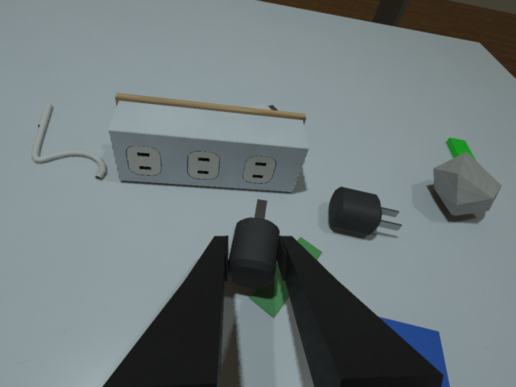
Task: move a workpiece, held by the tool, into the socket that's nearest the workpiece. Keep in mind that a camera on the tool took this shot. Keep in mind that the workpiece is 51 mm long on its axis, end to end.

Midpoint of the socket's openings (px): (259,170)
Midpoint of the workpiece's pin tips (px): (261,206)
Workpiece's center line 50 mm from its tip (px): (250,277)
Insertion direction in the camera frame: [-0.06, -0.76, 0.65]
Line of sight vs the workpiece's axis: 52 degrees
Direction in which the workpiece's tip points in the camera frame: [0.13, -0.75, 0.65]
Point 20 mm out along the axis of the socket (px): (261,191)
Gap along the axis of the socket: 35.6 mm
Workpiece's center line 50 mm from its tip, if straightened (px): (267,278)
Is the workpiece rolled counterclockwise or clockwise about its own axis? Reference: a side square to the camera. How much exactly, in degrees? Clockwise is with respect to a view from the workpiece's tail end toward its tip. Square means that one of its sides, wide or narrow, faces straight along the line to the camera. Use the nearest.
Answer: Counterclockwise, 1 degree
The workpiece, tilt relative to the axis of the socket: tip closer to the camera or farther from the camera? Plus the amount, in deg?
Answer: Farther, 1 degree
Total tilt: 11 degrees
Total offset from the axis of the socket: 3.2 mm
